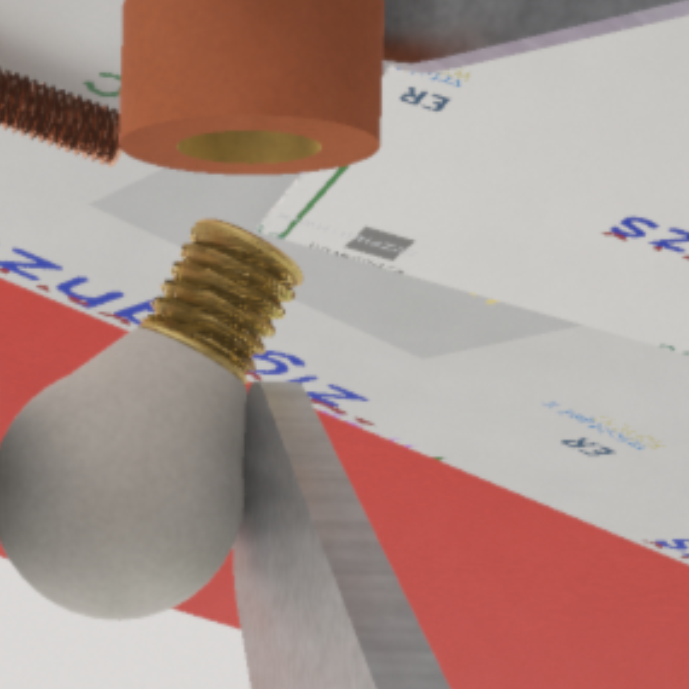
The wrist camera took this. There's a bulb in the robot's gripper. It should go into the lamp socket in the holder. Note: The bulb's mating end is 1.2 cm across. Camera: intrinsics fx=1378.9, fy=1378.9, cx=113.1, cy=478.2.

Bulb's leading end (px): [251, 248]
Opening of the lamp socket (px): [248, 147]
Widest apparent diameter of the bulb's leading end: 122 px
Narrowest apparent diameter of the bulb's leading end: 30 px
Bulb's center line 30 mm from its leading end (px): [98, 527]
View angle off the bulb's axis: 76.1°
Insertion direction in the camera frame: [0.03, -1.00, -0.01]
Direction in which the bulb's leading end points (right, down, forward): [0.48, -0.88, 0.05]
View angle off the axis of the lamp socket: 77.0°
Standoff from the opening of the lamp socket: 9.5 mm
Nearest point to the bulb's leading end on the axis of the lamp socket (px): [245, 248]
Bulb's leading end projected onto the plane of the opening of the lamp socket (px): [254, 148]
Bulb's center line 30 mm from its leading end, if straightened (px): [241, 566]

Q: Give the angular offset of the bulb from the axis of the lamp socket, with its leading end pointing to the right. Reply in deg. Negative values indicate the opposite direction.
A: 26.6

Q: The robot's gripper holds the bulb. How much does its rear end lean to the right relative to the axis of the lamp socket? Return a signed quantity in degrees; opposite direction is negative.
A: -26.6

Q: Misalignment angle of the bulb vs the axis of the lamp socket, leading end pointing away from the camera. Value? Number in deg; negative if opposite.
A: 6.5

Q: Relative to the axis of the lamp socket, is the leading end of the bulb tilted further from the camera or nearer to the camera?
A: Further
